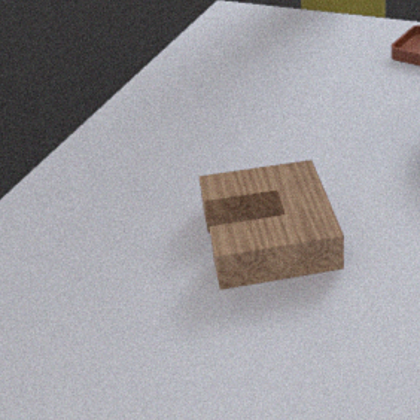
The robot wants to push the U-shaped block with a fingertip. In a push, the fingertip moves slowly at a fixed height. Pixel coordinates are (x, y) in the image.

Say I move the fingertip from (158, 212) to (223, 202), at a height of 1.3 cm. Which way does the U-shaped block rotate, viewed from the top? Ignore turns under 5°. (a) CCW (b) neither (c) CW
c
